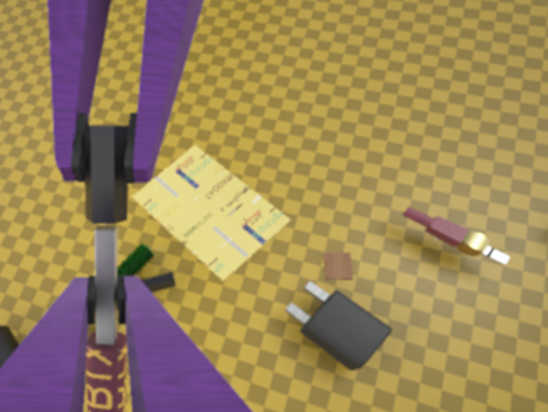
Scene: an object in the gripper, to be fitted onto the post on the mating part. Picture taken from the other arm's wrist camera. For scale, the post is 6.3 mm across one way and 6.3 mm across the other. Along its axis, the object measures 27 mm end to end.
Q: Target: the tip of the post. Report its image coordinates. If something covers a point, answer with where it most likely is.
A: (106, 227)
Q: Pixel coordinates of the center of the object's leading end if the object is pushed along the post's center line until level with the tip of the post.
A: (106, 227)
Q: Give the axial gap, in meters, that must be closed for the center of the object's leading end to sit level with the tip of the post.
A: 0.0025 m
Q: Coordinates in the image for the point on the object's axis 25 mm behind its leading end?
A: (106, 134)
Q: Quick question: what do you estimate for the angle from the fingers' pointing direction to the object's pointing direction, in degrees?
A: 39°
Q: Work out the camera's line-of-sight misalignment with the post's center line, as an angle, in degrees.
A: 75°
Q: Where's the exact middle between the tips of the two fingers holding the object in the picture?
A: (103, 175)
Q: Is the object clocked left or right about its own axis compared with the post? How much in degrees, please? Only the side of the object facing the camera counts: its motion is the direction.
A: 0°
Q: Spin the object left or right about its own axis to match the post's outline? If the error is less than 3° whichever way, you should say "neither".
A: neither
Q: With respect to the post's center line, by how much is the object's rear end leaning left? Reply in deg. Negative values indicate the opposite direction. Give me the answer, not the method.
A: 0
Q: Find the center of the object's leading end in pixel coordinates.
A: (106, 219)
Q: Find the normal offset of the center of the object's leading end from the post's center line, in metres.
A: 0.0000 m
